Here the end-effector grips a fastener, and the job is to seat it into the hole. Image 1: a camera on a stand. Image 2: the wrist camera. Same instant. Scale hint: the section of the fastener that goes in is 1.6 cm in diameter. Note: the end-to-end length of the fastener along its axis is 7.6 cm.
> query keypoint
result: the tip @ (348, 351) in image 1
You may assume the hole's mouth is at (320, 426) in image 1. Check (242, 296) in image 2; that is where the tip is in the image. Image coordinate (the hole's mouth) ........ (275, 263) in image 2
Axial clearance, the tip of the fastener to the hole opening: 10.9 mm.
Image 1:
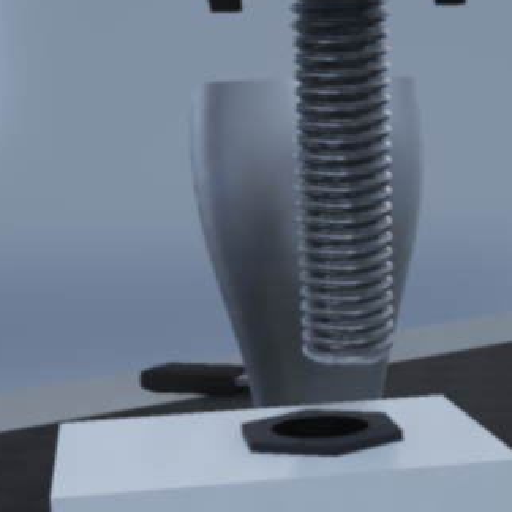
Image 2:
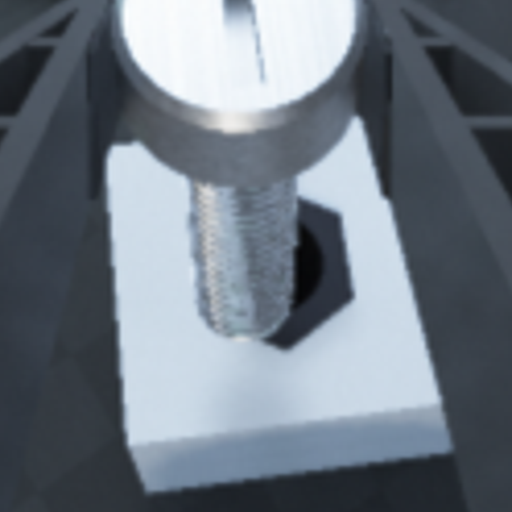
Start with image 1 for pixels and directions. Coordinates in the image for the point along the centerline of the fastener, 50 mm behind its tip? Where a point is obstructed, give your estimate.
(340, 52)
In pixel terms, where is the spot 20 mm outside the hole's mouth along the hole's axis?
(315, 306)
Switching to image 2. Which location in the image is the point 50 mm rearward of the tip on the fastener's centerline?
(240, 128)
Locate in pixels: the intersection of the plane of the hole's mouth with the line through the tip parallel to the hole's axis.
(242, 314)
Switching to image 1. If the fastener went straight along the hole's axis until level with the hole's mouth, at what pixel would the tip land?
(350, 414)
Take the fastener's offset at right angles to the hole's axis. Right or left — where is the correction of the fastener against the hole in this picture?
Left
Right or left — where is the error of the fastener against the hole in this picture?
Right
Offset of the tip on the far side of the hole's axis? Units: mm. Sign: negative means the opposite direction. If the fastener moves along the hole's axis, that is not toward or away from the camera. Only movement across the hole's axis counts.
8.7
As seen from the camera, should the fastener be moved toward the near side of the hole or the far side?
near
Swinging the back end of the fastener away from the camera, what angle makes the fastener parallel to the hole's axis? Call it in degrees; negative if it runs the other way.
10
